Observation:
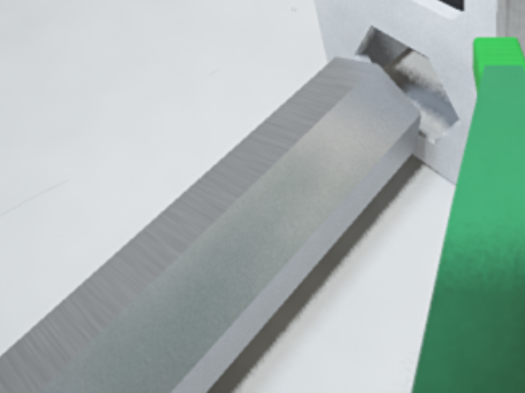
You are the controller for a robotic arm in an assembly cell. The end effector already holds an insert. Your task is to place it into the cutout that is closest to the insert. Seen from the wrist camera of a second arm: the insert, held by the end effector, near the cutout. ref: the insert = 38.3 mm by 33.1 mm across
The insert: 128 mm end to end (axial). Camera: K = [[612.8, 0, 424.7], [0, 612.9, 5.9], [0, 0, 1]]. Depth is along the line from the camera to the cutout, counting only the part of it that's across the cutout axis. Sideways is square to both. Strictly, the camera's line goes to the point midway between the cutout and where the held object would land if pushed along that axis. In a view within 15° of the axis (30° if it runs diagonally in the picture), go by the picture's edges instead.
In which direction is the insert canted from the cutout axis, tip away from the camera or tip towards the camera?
Away
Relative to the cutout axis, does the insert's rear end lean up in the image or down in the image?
Down
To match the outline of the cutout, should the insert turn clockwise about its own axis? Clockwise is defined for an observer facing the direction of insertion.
Yes
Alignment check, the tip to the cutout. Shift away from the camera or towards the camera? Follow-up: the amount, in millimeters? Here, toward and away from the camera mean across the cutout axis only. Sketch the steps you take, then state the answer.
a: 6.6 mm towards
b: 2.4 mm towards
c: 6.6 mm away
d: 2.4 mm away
Tip at [376, 102], cutout at [404, 87]
Gap along the axis ≈ 7.5 mm
Pushed straight in, it lands at [392, 88]
Its miss has a component of 9.6 px away from the camera
Scale that way ≈ 1.45 px/mm
Offset = 9.6 / 1.45 = 6.6 mm
Answer: a
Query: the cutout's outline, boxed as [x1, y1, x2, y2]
[357, 31, 455, 139]
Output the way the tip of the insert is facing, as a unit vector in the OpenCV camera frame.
[0.58, -0.55, 0.60]
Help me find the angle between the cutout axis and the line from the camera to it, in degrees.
63
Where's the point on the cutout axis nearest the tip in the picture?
[387, 101]
